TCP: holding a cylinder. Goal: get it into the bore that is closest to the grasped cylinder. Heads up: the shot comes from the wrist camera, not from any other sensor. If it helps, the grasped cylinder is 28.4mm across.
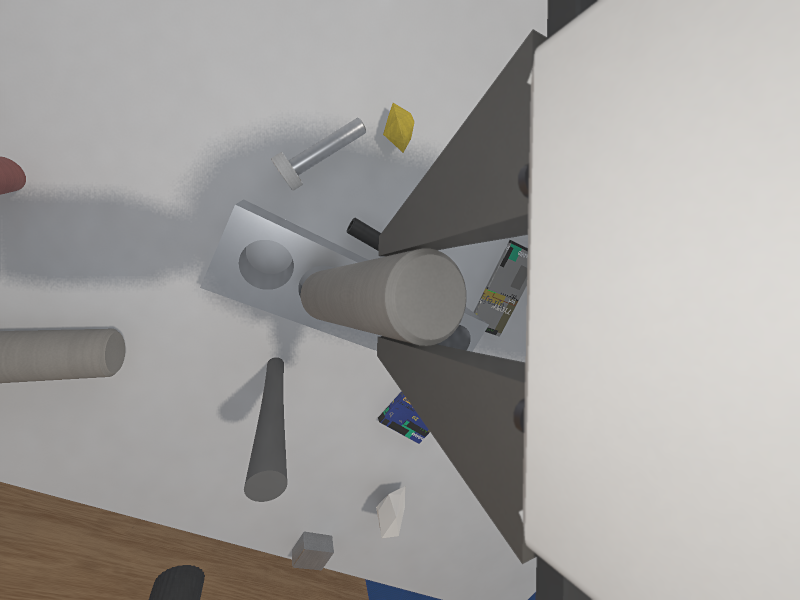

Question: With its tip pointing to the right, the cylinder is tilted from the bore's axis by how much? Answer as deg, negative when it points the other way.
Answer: -16
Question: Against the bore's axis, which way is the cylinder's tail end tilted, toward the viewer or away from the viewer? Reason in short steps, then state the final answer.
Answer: Tip at (325, 295)
50 mm back along its center line: (357, 296)
If it were straight, that would be at (335, 333)
The difference has a component of 27.2 px toward the viewer
At about 2.08 px/mm, that's 27.2 / 2.08 = 13.1 mm
Its tail end leans asin(13.1 / 50) = 15° that way, so its tip points away from the viewer
=> toward
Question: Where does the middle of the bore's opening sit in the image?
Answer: (323, 288)
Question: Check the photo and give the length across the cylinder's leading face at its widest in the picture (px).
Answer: 43 px
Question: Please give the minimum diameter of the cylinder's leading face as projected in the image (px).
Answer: 42 px
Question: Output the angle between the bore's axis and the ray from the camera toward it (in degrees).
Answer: 19°
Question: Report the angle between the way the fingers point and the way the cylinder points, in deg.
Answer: 0°
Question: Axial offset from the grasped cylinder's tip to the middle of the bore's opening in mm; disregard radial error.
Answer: 12.5 mm
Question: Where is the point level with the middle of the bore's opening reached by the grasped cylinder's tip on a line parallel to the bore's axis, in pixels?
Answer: (323, 288)
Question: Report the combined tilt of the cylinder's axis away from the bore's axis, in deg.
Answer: 22°
